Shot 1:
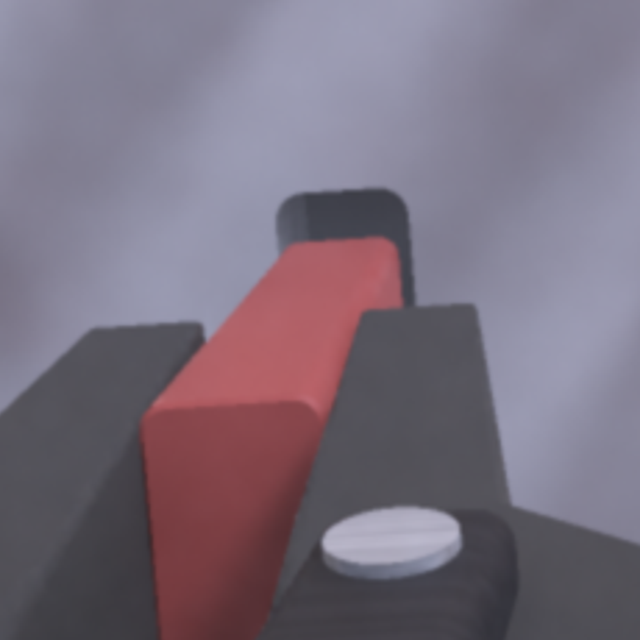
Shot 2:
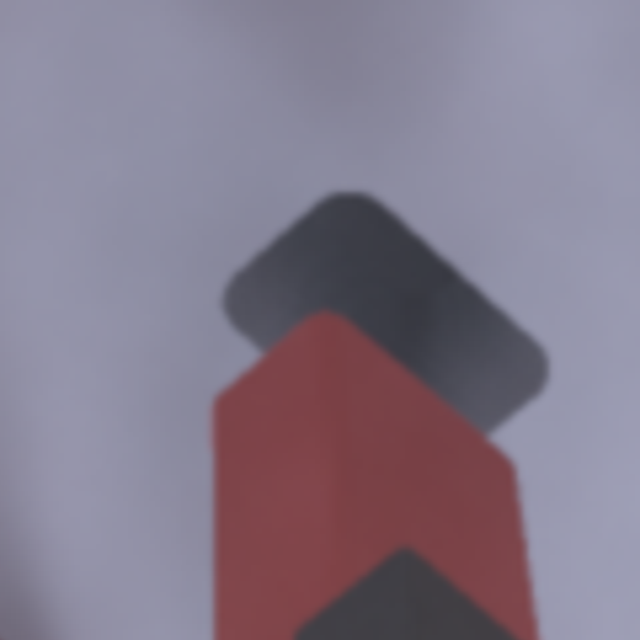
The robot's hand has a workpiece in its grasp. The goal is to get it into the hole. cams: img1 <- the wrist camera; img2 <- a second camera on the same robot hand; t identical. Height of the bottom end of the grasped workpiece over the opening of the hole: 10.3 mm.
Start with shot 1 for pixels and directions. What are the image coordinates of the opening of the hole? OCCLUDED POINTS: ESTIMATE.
(348, 290)
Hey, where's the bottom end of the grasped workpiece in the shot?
(345, 336)
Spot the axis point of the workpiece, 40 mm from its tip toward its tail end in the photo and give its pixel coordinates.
(269, 496)
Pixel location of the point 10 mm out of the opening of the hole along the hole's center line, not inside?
(335, 322)
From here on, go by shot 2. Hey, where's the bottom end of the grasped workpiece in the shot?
(365, 438)
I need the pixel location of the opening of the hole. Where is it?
(387, 336)
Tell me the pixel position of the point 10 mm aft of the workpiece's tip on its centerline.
(374, 558)
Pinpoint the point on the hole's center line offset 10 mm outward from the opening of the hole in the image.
(390, 439)
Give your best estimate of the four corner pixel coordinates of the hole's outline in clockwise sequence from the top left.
(202, 301), (350, 173), (569, 370), (422, 489)
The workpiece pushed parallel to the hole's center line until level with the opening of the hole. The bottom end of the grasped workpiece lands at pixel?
(363, 332)
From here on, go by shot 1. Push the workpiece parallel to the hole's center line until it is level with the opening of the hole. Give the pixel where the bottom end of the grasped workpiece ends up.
(358, 302)
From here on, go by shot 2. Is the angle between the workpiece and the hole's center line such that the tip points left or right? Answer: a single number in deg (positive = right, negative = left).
-2
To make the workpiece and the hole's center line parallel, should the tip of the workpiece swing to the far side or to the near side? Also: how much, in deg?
Far side, 2°
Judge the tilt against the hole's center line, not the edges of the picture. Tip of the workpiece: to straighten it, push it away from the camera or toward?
Away
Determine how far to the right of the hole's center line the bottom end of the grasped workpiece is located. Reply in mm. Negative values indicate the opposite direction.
-1.3
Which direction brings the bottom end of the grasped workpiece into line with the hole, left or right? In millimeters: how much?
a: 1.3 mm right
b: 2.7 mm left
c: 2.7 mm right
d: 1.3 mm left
a
